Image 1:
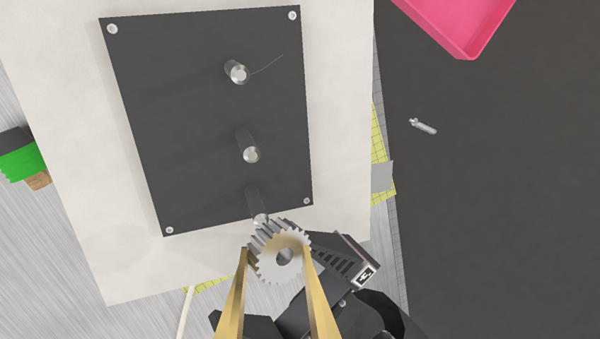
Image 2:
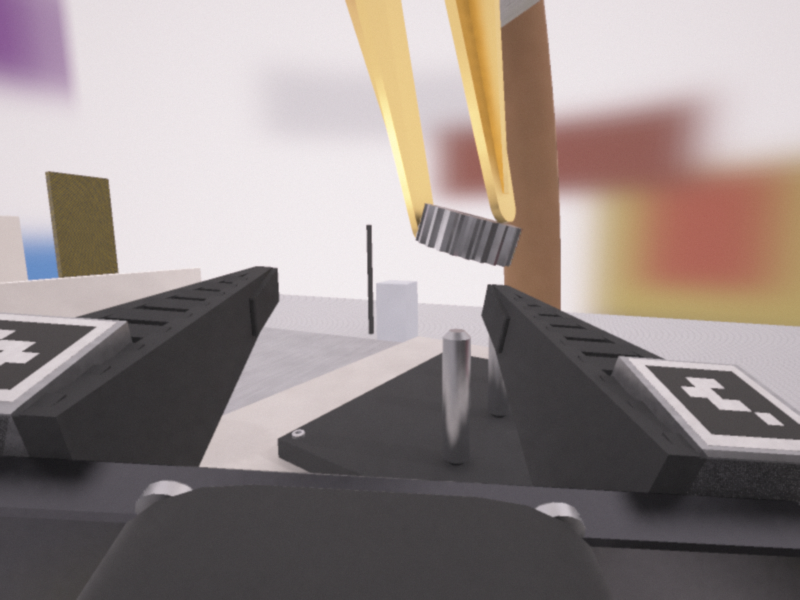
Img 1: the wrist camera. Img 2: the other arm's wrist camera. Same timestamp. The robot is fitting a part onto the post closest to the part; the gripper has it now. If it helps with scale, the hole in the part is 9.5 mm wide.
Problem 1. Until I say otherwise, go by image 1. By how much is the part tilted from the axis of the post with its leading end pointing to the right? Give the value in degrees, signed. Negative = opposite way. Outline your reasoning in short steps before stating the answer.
Leading end at (273, 245)
10 mm back along its center line: (283, 255)
If it were straight, that would be at (277, 258)
The difference has a component of 6.2 px to the right
At about 2.15 px/mm, that's 6.2 / 2.15 = 2.9 mm
Its rear end leans asin(2.9 / 10) = 17° that way, so its leading end points to the left
Answer: -17
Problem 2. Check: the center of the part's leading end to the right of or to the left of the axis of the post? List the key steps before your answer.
Leading end at (273, 245), post at (262, 222)
Gap along the axis ≈ 24.9 mm
Pushed straight on, it lands at (263, 220)
Its miss has a component of 2.3 px to the right
Scale that way ≈ 1.79 px/mm
Offset = 2.3 / 1.79 = 1.3 mm
Answer: Right
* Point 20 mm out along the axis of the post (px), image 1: (269, 242)
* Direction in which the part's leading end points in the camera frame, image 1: [-0.54, -0.26, 0.80]
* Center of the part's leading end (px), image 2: (462, 251)
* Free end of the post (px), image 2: (456, 330)
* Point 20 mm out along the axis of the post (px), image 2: (457, 267)
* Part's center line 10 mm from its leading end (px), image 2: (471, 220)
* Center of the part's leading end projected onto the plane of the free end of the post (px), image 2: (461, 330)
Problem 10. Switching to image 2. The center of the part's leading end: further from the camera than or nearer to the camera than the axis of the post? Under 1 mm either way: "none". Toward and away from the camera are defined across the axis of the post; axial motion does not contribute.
none
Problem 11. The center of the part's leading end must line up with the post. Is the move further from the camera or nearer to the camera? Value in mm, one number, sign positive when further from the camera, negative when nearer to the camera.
-0.4
